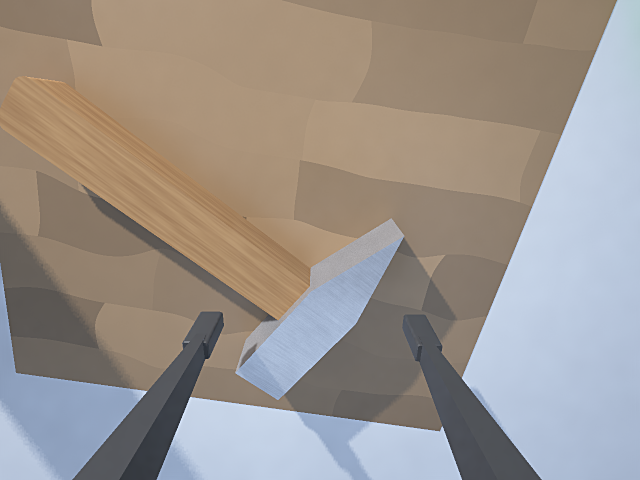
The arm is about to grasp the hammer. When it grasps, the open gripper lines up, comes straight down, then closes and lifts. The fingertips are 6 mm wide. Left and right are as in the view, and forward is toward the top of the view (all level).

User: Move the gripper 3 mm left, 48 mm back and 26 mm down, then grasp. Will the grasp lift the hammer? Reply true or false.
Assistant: false

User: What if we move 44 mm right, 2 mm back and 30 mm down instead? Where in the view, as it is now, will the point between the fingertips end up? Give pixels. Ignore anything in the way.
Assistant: (391, 294)

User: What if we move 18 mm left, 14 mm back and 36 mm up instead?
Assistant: (268, 402)
